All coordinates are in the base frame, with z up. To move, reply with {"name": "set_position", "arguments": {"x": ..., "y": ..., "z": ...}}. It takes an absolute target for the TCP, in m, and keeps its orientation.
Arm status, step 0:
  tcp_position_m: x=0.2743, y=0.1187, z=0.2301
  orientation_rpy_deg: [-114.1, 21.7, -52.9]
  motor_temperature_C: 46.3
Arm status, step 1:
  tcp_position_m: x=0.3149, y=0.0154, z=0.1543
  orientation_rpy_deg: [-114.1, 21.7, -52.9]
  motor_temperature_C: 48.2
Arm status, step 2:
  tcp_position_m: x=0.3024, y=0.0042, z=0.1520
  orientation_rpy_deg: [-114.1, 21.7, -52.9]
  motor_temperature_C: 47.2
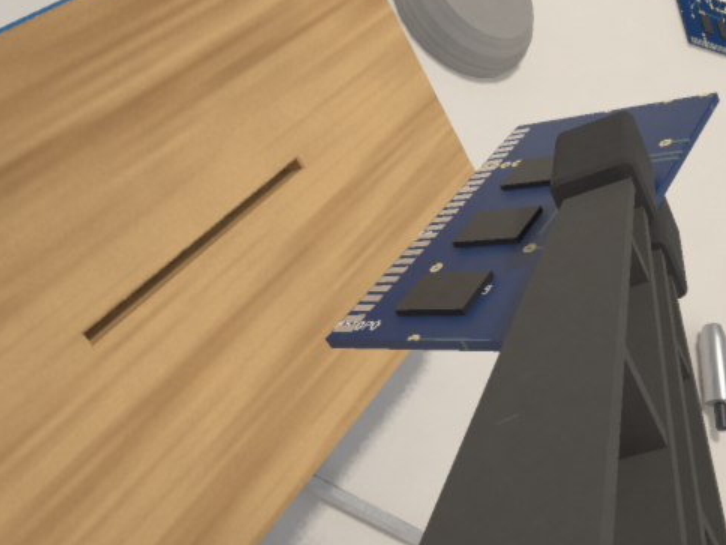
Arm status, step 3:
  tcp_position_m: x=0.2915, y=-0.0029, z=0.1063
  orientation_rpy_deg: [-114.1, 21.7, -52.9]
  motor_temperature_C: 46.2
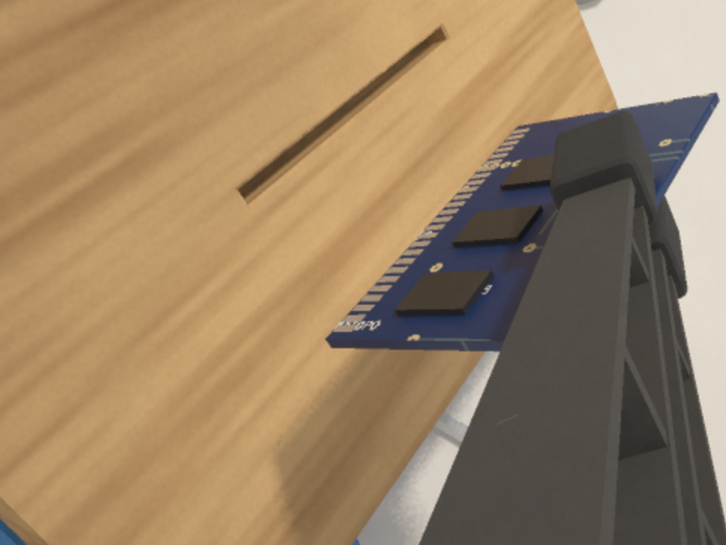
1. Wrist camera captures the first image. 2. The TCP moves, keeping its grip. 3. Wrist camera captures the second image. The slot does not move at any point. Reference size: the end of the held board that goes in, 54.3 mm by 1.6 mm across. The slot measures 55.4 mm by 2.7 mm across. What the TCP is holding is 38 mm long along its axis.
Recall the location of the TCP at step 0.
x=0.2743, y=0.1187, z=0.2301
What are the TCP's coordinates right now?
x=0.2915, y=-0.0029, z=0.1063
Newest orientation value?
[-114.1, 21.7, -52.9]
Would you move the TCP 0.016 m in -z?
{"name": "set_position", "arguments": {"x": 0.2915, "y": -0.0029, "z": 0.0903}}
